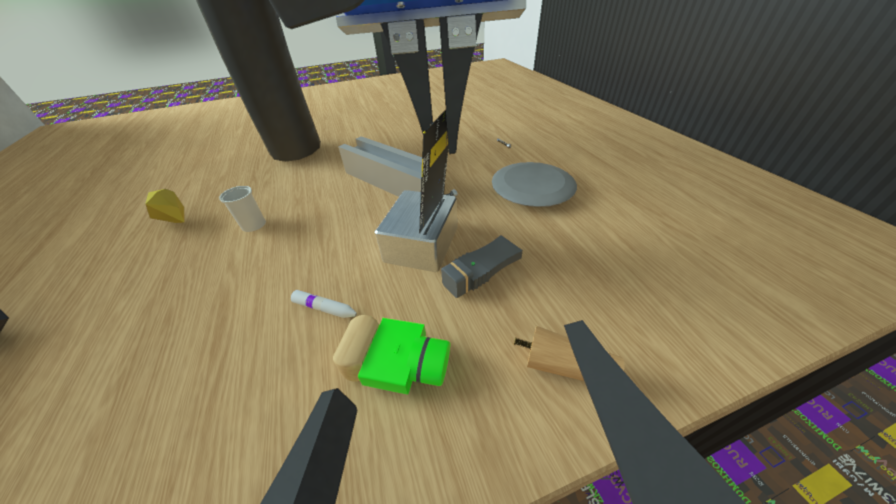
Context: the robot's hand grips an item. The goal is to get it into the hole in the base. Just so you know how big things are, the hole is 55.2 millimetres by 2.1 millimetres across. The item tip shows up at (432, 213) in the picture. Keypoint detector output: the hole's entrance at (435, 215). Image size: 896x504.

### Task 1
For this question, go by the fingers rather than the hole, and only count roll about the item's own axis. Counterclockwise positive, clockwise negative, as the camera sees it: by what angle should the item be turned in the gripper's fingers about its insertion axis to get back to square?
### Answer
23°

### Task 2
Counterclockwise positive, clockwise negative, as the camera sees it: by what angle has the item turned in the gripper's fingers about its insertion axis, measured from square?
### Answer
-23°

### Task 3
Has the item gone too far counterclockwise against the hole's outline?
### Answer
No
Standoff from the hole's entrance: 0.70 cm

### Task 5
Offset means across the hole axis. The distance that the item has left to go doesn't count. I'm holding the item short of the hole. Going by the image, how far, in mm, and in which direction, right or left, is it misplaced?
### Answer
2.6 mm, left

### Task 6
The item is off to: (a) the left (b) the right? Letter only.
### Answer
a
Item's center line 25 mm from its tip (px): (433, 190)

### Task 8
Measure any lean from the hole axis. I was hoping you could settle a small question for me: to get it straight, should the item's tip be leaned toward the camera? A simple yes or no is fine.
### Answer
Yes

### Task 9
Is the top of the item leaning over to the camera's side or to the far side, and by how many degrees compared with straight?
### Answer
To the camera's side, 5 degrees.
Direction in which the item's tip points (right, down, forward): [-0.09, 0.68, 0.73]

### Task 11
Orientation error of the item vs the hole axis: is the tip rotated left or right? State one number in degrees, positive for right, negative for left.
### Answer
-7

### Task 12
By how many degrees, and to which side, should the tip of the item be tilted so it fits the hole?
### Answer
7° to the right

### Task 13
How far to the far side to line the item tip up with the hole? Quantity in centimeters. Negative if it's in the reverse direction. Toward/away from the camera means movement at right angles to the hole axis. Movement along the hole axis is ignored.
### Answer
0.72

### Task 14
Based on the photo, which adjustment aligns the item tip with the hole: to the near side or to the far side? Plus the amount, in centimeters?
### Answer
0.72 cm to the far side
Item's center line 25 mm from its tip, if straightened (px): (429, 189)
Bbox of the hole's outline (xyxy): [423, 198, 445, 234]
